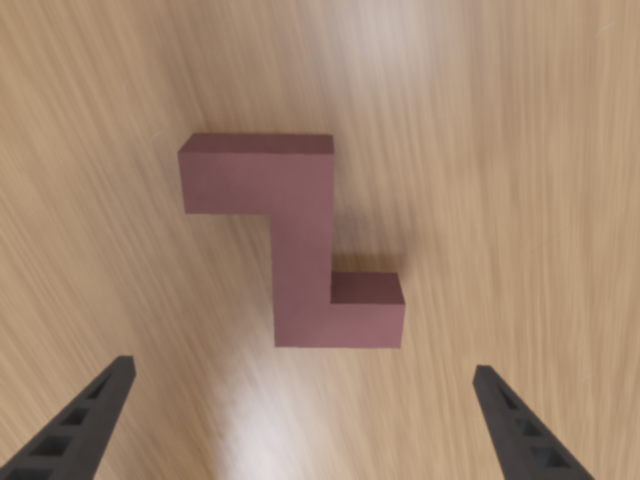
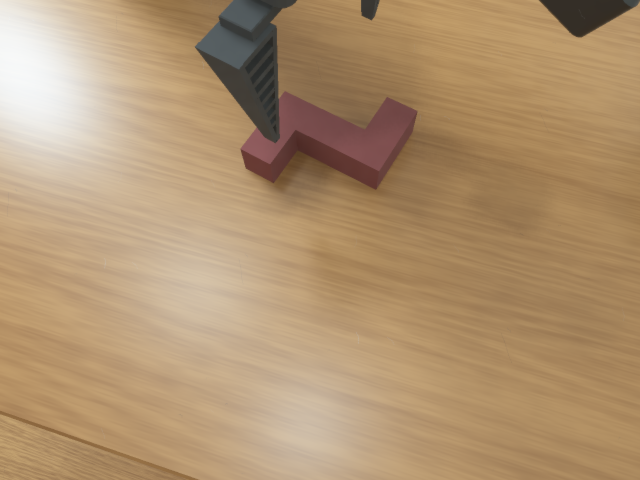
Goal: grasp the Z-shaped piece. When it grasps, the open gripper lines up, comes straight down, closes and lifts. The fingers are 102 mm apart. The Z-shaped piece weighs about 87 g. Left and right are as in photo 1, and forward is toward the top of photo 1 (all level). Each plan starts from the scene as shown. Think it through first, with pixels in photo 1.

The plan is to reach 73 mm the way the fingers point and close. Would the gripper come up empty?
Open fingertips: (191, 246) and (426, 253)
Their height above the table: 10 mm
Way in: clear.
The fingers overlap it by 15 mm from their tips.
Width at the pads: 24 mm
Once gripped, the pads press on it head-on.
Weight: about 87 g
Center of mass: (302, 246), 3 mm horizontally from the middle of where it's gripped
The pads can hold that.
Answer: No

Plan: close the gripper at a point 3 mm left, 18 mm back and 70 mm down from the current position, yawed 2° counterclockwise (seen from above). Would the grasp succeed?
Open fingertips: (190, 287) and (417, 288)
Their height above the table: 13 mm
Way in: clear.
The fingers overlap it by 13 mm from their tips.
Width at the pads: 56 mm
Once gripped, the pads press on it head-on.
Weight: about 87 g
Center of mass: (302, 246), 28 mm horizontally from the middle of where it's gripped
The pads can hold that.
Answer: Yes

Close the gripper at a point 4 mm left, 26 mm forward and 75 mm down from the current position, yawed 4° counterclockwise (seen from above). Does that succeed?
Open fingertips: (176, 197) and (422, 188)
Their height above the table: 8 mm
Way in: clear.
The fingers overlap it by 17 mm from their tips.
Width at the pads: 57 mm
Once gripped, the pads press on it about 5° from head-on.
Weight: about 87 g
Center of mass: (302, 246), 29 mm horizontally from the middle of where it's gripped
The pads can hold that.
Answer: Yes

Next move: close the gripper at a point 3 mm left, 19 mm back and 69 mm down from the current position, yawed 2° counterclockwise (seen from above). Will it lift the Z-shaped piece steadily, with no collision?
Open fingertips: (188, 290) and (416, 291)
Their height above the table: 14 mm
Way in: clear.
The fingers overlap it by 11 mm from their tips.
Width at the pads: 56 mm
Once gripped, the pads press on it head-on.
Weight: about 87 g
Center of mass: (302, 246), 28 mm horizontally from the middle of where it's gripped
The pads can hold that.
Answer: Yes
